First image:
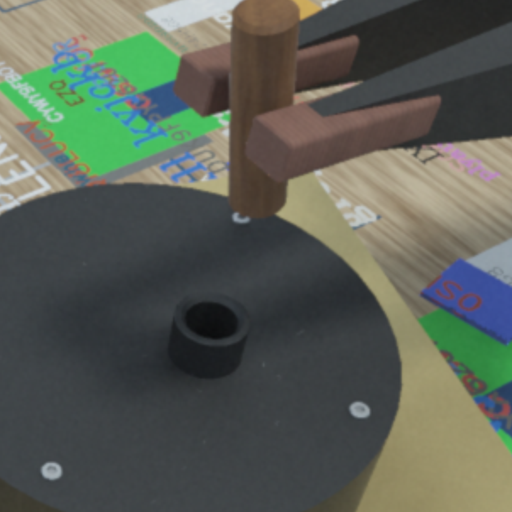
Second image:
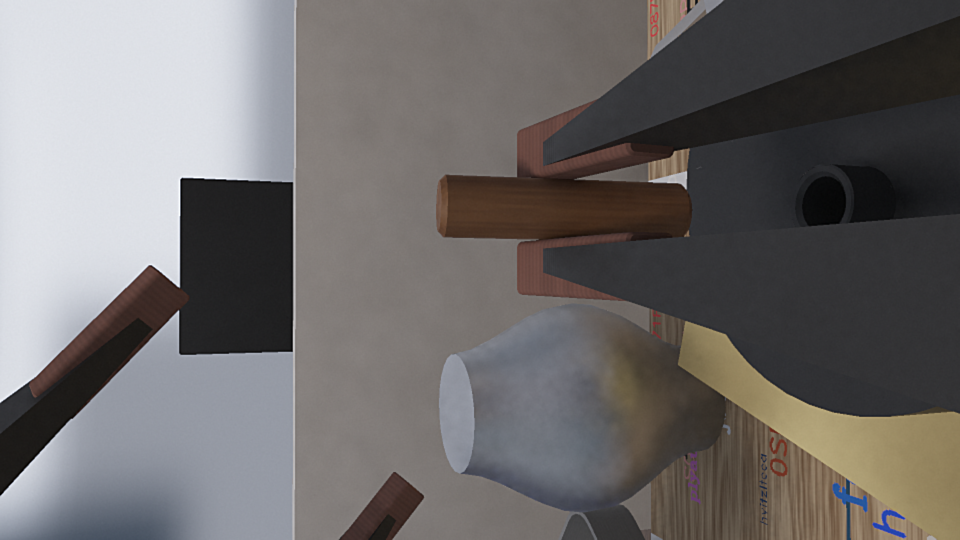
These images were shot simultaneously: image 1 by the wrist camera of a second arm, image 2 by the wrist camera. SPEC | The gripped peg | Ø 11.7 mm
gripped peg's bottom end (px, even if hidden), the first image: [257, 201]
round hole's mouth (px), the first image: [212, 317]
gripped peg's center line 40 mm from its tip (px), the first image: [264, 44]
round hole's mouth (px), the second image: [819, 204]
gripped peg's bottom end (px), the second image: [681, 213]
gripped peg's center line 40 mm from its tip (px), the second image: [480, 207]
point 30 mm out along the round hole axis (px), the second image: [702, 198]
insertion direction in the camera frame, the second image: [0.94, 0.00, 0.33]
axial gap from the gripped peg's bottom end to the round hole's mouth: 36.3 mm
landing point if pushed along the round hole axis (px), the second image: [826, 218]
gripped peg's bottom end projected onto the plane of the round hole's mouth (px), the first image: [227, 323]

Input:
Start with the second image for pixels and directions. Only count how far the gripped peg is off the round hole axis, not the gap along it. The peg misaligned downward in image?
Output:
Yes

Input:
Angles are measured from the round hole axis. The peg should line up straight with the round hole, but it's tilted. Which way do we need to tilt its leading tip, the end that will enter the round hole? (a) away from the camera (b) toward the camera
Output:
a

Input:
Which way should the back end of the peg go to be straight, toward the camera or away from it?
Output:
Toward the camera, by 10°.

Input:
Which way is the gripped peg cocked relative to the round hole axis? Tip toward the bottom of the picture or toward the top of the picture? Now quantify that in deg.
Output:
up, 1 deg

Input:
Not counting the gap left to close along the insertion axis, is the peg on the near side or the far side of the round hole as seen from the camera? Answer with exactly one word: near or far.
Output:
near

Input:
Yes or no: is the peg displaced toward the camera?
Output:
Yes

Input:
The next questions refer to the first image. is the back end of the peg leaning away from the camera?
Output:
no

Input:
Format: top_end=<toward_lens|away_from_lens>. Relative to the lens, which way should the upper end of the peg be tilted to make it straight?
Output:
top_end=away_from_lens
